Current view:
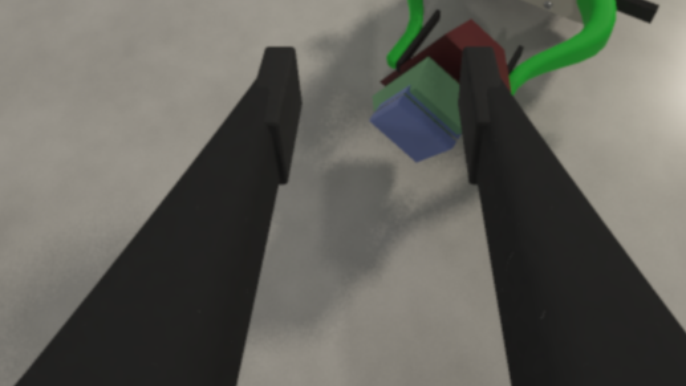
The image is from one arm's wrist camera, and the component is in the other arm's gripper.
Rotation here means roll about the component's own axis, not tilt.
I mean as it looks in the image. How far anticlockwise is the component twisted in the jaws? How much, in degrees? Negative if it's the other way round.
-30
